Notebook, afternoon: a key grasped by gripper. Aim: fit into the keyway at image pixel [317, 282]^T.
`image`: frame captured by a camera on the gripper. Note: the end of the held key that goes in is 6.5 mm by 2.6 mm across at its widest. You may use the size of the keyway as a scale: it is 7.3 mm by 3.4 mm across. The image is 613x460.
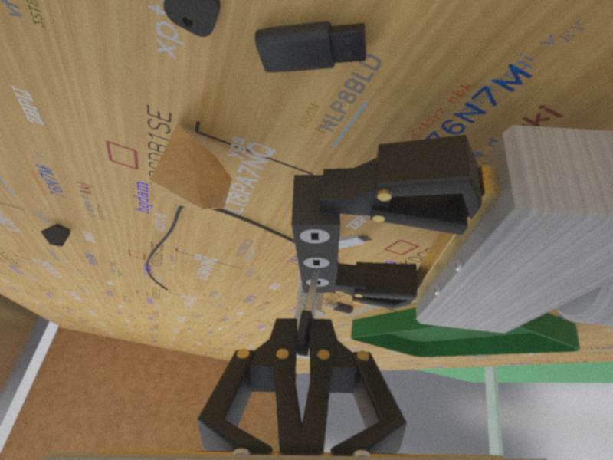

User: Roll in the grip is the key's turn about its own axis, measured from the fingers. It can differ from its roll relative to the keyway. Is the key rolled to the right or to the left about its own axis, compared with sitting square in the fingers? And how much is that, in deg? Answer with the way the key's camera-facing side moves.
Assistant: Unclear from this view: probably between 31° left and 5° right. I'd look again from closer, or from another side.

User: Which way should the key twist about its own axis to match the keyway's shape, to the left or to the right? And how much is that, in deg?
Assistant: Can't tell exactly from this view: somewhere between 8° left and 28° right. A closer look or another angle would help.

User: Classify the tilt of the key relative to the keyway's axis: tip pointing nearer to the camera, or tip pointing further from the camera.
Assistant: Further

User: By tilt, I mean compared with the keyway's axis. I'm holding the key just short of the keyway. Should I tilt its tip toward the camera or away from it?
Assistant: Toward the camera.

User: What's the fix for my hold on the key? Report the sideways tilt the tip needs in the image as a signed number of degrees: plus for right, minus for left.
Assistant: -9°

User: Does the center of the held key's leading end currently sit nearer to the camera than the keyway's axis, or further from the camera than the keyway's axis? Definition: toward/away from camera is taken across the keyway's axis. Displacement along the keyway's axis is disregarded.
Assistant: Nearer

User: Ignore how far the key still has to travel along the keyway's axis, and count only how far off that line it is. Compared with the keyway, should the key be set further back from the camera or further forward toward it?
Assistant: Further back
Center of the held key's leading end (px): (316, 269)
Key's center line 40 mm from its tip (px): (301, 351)
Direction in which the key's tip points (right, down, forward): [0.18, -0.84, 0.52]
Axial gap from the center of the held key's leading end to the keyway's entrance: 1.7 mm
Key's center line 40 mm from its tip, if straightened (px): (315, 354)
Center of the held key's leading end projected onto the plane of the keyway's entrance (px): (316, 266)
